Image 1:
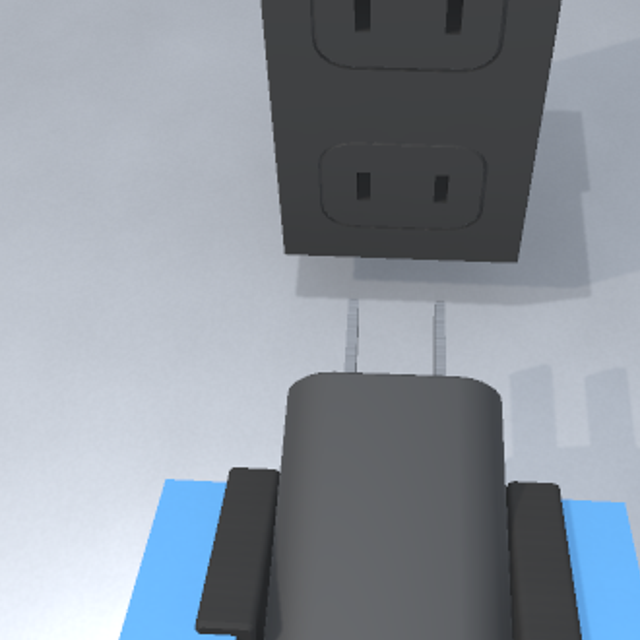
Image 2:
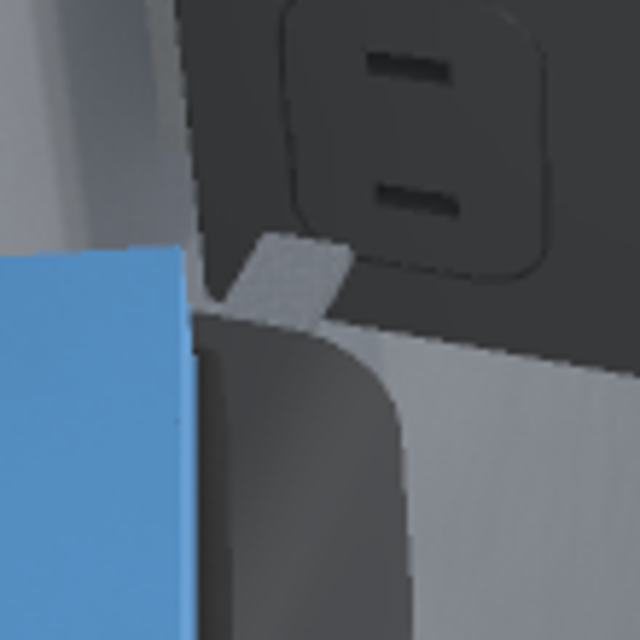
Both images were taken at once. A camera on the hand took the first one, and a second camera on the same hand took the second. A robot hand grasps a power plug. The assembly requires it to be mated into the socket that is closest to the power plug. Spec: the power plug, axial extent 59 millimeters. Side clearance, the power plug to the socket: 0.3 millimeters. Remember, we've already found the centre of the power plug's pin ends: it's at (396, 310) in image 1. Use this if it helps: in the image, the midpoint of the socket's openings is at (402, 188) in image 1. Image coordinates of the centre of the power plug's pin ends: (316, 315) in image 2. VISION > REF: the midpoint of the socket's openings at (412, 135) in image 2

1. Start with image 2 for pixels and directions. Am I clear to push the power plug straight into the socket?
Yes. It's lined up and straight, so slide it straight in.
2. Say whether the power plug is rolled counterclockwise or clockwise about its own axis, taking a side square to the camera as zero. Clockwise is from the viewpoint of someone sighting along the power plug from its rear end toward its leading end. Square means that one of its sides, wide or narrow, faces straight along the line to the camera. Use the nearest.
Counterclockwise
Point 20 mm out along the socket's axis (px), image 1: (398, 288)
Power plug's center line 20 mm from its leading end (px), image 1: (393, 432)
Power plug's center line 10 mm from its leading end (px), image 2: (268, 404)
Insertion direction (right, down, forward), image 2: [0.42, -0.46, 0.78]
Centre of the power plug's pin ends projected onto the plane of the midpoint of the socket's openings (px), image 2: (413, 132)
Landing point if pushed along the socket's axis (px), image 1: (400, 187)
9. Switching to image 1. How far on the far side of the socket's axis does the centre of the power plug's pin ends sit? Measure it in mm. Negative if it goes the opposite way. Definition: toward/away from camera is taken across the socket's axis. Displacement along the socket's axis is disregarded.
0
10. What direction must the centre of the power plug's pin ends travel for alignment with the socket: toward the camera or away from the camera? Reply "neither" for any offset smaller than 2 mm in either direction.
neither
